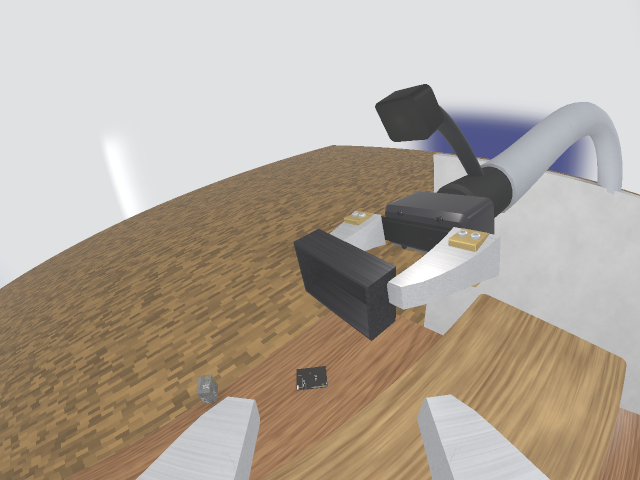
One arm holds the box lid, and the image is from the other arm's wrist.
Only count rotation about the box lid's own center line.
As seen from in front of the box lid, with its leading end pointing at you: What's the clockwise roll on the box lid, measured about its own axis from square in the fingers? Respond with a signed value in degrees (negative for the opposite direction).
10.6

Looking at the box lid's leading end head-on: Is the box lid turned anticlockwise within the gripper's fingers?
No

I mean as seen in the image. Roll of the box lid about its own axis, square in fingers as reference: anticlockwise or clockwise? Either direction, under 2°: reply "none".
Clockwise
